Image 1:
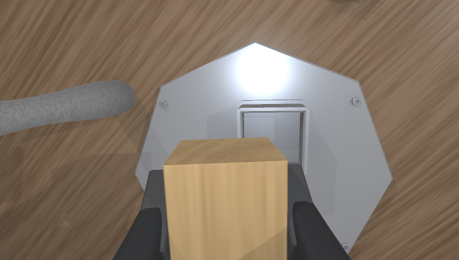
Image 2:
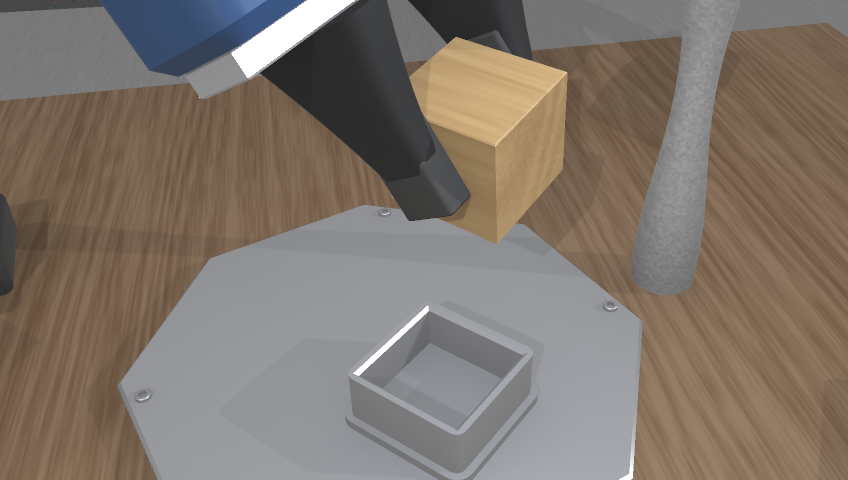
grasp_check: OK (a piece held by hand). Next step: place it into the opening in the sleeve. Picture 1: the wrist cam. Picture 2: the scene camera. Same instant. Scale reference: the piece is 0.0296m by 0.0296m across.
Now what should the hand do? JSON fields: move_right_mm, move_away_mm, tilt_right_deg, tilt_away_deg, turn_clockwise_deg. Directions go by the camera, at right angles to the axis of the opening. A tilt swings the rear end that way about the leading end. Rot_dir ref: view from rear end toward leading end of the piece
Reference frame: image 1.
{"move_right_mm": 17.4, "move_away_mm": -3.2, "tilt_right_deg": -8, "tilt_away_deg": 4, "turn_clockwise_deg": 0}
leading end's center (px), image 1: (226, 179)
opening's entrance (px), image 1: (272, 142)
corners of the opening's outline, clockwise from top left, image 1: (241, 113), (304, 112), (302, 171), (243, 170)
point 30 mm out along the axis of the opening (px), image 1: (275, 162)
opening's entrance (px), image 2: (441, 362)
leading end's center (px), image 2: (477, 184)
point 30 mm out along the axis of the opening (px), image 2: (440, 271)
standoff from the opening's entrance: 44.6 mm
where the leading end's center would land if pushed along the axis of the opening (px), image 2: (475, 322)
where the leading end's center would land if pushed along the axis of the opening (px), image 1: (237, 144)
